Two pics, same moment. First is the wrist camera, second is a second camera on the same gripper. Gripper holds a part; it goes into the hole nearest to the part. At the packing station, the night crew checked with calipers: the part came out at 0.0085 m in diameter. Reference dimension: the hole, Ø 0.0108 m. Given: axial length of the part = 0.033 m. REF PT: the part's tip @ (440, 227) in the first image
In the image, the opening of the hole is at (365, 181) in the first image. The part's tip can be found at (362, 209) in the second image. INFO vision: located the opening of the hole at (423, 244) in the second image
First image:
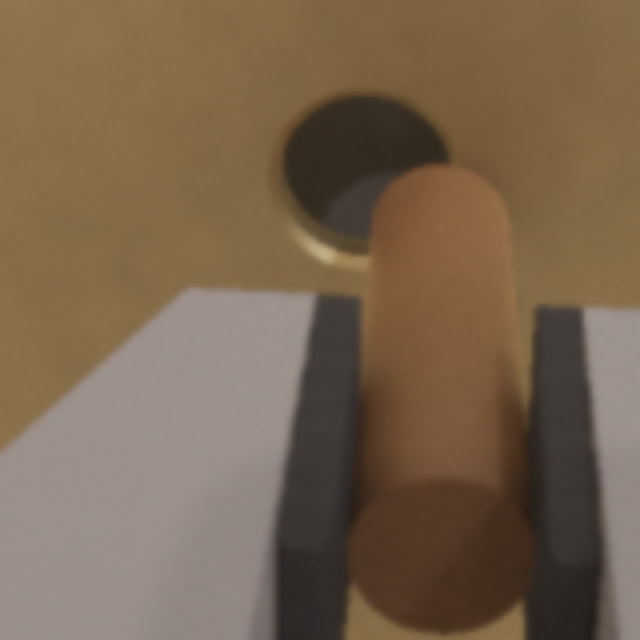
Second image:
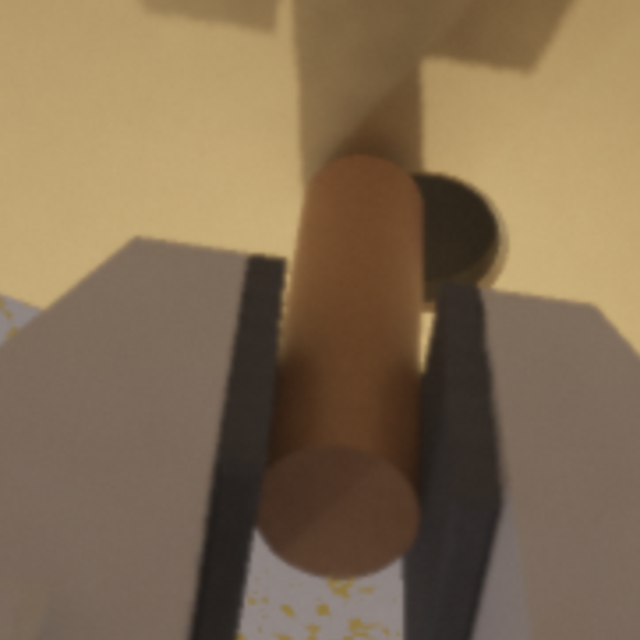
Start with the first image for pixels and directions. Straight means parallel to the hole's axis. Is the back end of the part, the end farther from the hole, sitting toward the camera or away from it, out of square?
Away from it
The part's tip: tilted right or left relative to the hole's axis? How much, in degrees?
1° left
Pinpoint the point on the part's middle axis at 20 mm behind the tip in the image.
(441, 404)
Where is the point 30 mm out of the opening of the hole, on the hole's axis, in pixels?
(332, 425)
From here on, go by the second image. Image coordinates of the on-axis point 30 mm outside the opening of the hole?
(422, 547)
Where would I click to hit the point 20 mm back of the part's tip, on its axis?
(347, 372)
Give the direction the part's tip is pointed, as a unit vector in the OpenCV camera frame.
[0.09, -0.38, 0.92]
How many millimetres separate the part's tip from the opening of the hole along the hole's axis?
1 mm
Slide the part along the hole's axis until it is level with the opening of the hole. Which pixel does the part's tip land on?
(362, 203)
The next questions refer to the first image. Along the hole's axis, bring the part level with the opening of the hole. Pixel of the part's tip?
(440, 222)
